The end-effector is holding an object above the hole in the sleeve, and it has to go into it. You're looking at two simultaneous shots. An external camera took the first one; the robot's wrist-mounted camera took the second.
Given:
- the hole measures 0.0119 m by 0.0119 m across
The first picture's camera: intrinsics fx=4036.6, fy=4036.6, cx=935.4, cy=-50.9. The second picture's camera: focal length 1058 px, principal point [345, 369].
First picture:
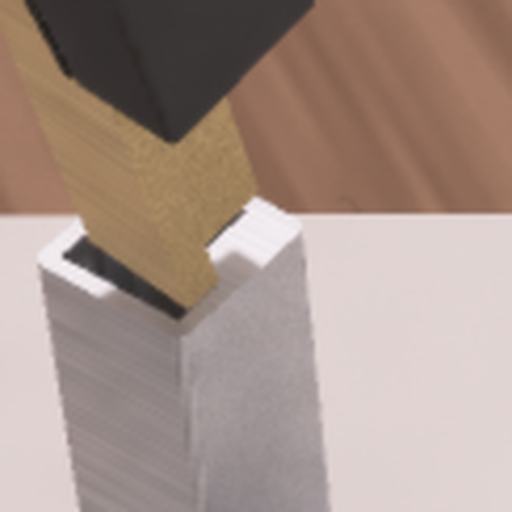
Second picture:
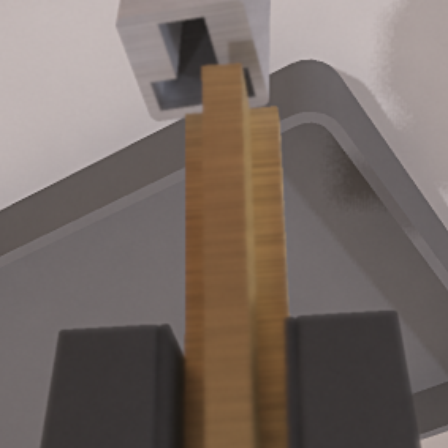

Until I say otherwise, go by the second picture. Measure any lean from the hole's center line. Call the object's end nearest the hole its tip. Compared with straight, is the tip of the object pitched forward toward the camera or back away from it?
The tip is pitched forward toward the camera.
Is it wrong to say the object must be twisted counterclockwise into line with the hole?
No
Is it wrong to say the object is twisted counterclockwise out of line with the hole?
Yes
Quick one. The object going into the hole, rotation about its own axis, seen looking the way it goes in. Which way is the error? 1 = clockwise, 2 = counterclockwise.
1
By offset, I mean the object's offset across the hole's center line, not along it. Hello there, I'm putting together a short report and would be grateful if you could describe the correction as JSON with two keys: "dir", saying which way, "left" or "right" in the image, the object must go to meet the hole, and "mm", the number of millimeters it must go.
{"dir": "left", "mm": 4.1}
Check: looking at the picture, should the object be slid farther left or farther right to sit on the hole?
Farther left
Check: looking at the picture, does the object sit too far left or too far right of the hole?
Too far right
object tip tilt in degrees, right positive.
-4
